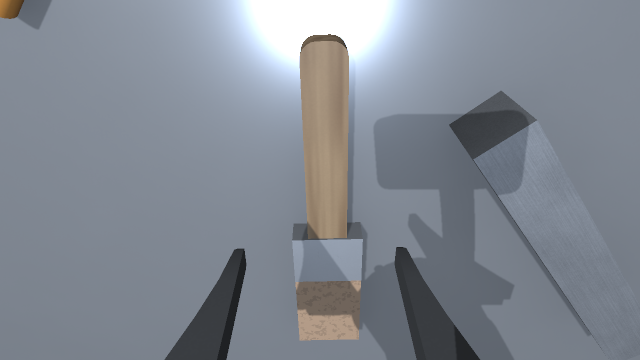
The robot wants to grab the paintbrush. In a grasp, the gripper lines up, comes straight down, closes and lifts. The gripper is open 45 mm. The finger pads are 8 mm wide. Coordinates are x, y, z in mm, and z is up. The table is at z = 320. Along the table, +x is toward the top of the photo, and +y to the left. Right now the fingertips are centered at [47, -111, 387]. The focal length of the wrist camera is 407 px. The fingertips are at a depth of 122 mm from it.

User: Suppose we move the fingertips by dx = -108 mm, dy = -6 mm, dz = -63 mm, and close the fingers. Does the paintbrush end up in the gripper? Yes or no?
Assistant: Yes
